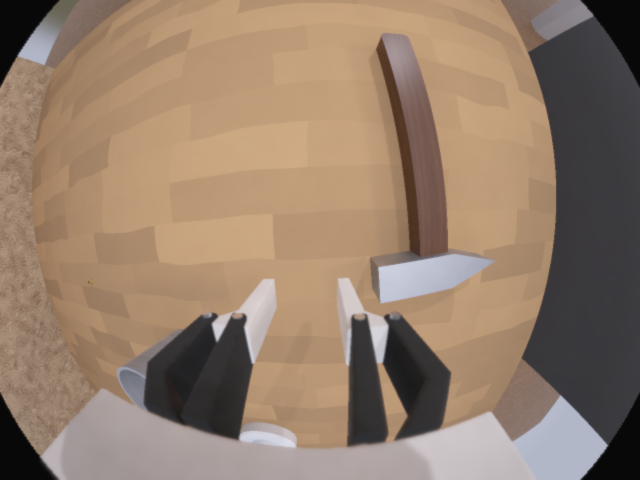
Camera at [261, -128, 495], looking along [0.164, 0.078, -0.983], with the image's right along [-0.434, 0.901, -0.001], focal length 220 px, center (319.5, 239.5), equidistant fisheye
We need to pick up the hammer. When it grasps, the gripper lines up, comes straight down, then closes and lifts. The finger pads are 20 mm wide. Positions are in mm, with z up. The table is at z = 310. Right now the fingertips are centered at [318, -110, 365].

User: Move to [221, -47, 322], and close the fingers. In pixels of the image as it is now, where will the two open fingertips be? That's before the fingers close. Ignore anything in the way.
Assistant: [405, 200] and [445, 202]

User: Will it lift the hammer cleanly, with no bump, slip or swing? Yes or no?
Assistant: No

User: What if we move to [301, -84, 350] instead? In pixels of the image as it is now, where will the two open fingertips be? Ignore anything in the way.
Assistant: [322, 280] and [378, 278]

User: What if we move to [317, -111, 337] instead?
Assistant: [281, 277] and [333, 276]

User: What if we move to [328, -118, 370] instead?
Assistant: [258, 303] and [320, 304]

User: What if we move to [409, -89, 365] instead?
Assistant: [262, 385] and [308, 388]
